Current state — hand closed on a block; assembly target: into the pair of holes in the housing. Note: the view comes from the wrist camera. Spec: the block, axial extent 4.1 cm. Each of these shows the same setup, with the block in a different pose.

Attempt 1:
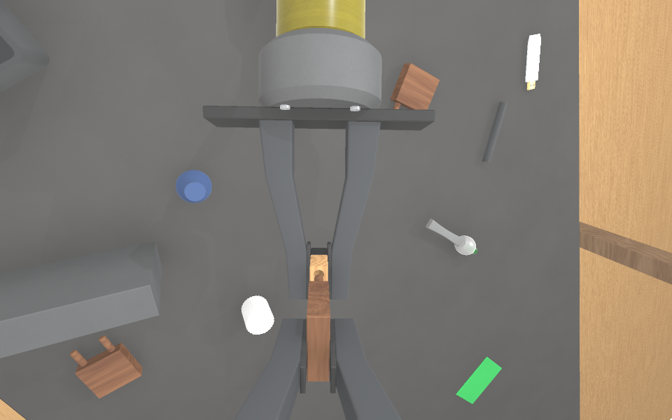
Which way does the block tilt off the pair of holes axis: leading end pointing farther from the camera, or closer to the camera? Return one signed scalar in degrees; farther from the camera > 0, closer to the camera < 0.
0

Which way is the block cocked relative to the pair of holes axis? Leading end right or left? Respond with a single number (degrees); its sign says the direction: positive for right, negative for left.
0

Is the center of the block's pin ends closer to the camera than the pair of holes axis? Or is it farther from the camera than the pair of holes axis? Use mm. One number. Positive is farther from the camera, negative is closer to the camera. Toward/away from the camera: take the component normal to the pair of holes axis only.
0.0
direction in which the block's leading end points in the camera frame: [-0.03, -0.30, 0.95]
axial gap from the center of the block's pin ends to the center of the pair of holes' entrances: 3.5 mm

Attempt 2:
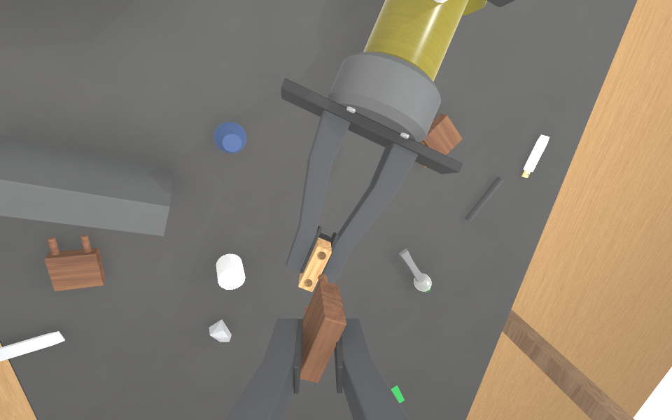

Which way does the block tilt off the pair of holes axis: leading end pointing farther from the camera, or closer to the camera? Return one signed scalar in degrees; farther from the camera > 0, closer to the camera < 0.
-3

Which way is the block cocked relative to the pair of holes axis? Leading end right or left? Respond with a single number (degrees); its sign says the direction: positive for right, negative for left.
-4

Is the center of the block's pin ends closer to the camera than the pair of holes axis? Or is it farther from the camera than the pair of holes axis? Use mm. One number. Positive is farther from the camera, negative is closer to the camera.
-1.7
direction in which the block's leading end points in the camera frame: [-0.10, -0.35, 0.93]
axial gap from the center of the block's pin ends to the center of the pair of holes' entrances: 29.1 mm

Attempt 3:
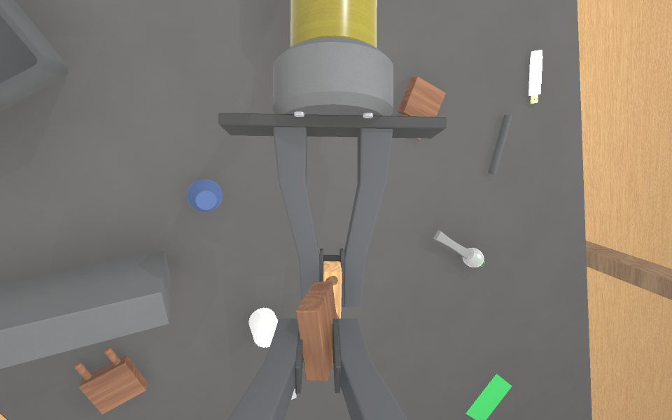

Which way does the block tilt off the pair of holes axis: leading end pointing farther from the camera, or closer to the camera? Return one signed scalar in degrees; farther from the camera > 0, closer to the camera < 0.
2

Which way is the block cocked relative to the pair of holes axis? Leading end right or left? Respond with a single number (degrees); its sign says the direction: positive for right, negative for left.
13

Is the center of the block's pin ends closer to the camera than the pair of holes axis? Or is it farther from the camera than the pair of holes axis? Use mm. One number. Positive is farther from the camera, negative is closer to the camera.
0.0
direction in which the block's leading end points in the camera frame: [0.20, -0.22, 0.96]
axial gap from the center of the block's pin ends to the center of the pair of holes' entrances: 0.9 mm

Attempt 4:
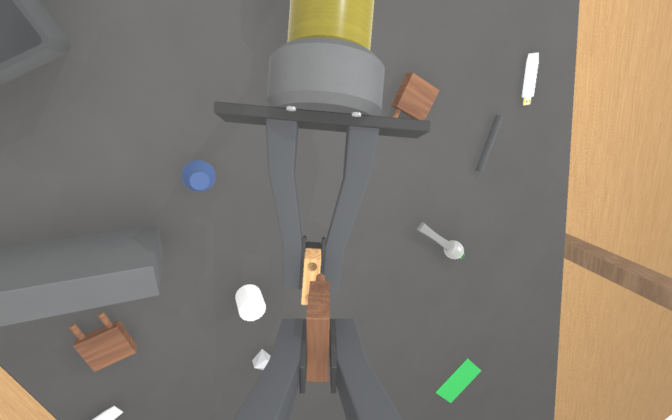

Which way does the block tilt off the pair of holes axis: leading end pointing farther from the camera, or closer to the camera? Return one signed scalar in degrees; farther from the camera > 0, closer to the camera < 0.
-1

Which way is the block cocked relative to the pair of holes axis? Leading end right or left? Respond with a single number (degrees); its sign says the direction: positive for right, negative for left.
1

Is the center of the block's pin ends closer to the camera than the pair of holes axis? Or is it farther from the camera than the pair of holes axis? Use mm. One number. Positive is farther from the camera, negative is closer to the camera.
-3.0
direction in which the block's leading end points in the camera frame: [0.00, -0.33, 0.95]
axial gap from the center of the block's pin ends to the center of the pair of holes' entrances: 16.3 mm

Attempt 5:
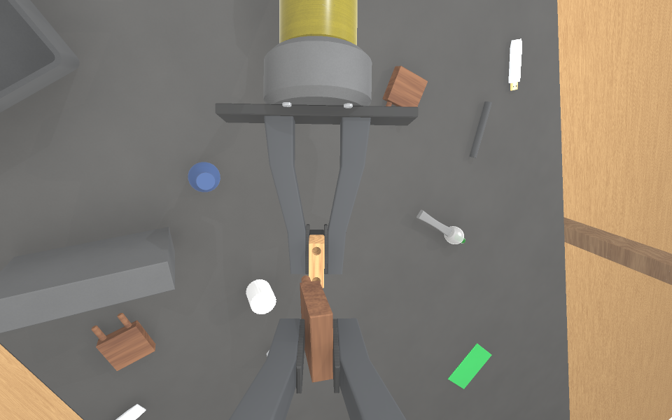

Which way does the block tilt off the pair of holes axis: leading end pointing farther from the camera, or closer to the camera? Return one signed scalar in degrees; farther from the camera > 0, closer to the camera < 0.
1

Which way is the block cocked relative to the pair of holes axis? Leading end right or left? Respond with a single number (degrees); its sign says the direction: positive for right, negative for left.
-11

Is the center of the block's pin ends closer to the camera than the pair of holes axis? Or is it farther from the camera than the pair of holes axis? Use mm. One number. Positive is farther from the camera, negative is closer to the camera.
2.0
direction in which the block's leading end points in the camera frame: [-0.22, -0.28, 0.93]
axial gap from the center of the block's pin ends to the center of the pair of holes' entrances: 29.9 mm

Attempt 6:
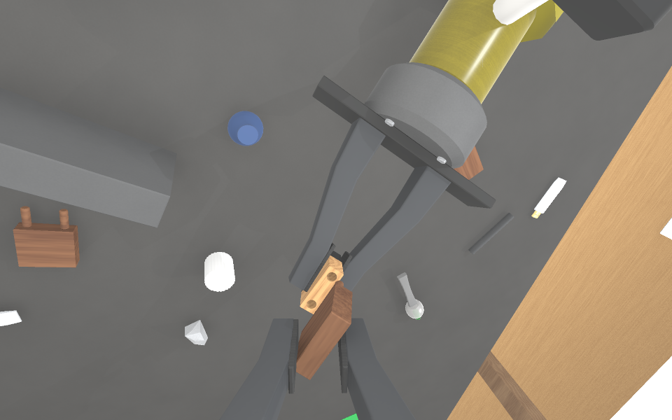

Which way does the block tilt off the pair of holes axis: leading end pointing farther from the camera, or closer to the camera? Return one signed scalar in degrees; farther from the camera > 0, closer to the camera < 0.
5

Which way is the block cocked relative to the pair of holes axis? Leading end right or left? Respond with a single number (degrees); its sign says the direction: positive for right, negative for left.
6

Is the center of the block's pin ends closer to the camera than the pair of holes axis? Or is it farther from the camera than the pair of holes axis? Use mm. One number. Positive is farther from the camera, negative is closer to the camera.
0.5
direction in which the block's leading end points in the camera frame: [0.07, -0.22, 0.97]
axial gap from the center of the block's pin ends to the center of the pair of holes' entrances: 7.1 mm

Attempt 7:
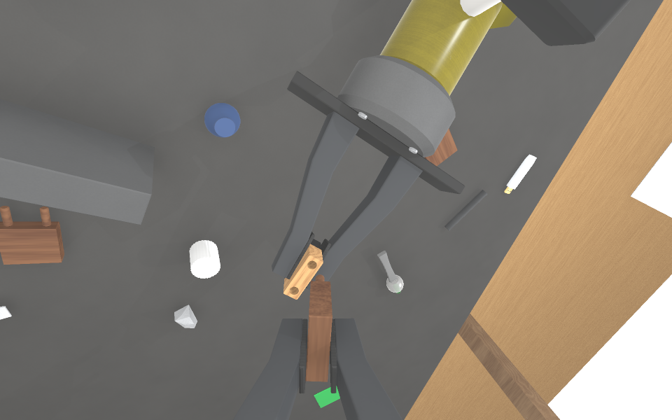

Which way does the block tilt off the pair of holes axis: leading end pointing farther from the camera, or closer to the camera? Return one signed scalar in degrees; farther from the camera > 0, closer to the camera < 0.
5

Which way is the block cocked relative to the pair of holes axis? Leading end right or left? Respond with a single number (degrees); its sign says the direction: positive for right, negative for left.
3

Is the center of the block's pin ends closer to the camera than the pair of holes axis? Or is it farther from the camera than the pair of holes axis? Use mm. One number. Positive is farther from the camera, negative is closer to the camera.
-2.1
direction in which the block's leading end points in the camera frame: [-0.03, -0.30, 0.95]
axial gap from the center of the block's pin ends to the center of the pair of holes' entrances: 19.9 mm

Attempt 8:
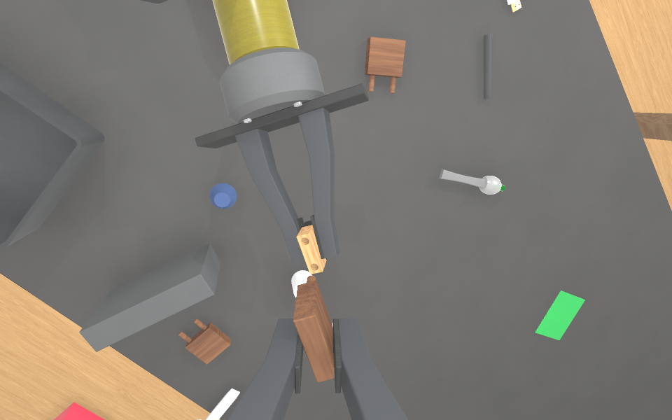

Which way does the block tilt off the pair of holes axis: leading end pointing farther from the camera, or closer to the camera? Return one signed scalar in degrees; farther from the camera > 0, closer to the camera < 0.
8

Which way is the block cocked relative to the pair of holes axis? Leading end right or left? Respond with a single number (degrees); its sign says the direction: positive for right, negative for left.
-8

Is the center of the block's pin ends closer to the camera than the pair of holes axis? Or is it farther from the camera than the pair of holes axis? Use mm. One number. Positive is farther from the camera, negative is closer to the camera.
-9.3
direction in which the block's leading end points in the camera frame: [-0.03, -0.30, 0.95]
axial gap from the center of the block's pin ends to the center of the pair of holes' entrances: 49.7 mm
